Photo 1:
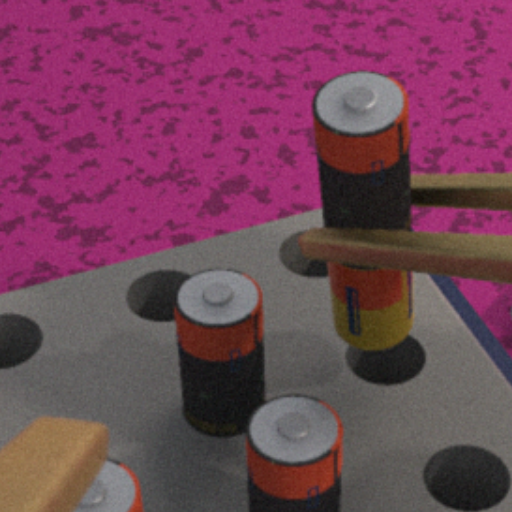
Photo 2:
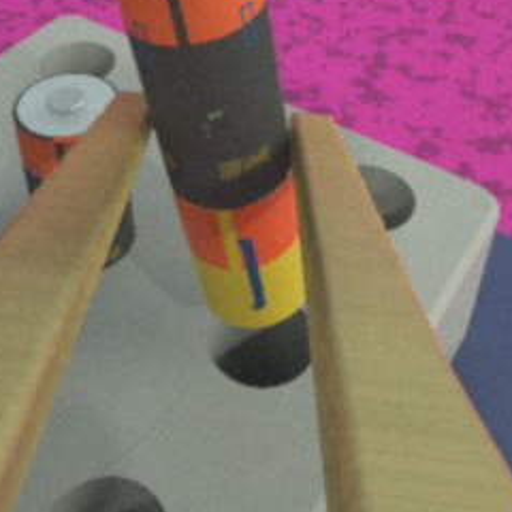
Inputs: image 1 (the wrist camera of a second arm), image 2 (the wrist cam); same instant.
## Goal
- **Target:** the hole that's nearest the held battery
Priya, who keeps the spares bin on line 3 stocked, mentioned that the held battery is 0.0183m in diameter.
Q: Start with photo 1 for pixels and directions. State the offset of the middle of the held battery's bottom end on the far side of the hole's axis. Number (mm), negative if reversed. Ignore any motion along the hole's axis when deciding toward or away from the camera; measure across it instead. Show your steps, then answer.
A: Photo 1: lower end at (373, 319), hole at (385, 356)
Photo 2: lower end at (256, 281), hole at (261, 337)
Let g be the gap along the axis, d the offset away from photo 1's camera, and s the offset to the right in photo 1
s ≈ -3.2 mm
In photo 1 it looks 8.2 mm out along the axis: 0.71 g + 0.7 d = 8.2
In photo 2 it looks -1.2 mm across the axis (right is positive): 0.86 d + 0.52 s = -1.2
Solving: g = 11.0 mm, d = 0.5 mm
=> 0.5
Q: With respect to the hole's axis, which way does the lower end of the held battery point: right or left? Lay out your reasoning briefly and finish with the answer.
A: Lower end at (373, 319)
50 mm back along its center line: (363, 159)
If it were straight, that would be at (382, 136)
The difference has a component of 17.7 px left
At about 5.03 px/mm, that's 17.7 / 5.03 = 3.5 mm
Its back end leans asin(3.5 / 50) = 4° that way, so its lower end points right
=> right
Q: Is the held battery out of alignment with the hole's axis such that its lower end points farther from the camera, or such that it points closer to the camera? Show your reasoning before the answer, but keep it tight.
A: If it were straight, the held battery would be seen about 47° from end-on
It's seen about 39° from end-on
Its back end leans 47 - 39 = 8° closer to the camera, so its lower end points farther from the camera
=> farther
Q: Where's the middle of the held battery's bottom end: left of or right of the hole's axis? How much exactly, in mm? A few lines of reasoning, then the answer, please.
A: Lower end at (373, 319), hole at (385, 356)
Gap along the axis ≈ 11.0 mm
Pushed straight in, it lands at (371, 354)
Its miss has a component of 13.9 px left
Scale that way ≈ 4.32 px/mm
Offset = 13.9 / 4.32 = 3.2 mm
=> left, 3.2 mm
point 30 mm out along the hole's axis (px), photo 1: (391, 257)
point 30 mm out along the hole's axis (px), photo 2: (266, 216)
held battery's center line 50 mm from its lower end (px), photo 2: (201, 37)
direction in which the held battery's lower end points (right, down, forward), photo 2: [0.16, 0.80, 0.58]
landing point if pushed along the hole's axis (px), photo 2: (254, 322)
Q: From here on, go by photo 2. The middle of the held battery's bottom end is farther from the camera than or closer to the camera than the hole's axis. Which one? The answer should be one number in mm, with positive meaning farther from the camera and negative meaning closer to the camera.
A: 3.0
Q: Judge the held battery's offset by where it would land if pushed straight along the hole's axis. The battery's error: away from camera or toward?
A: Away from the camera.
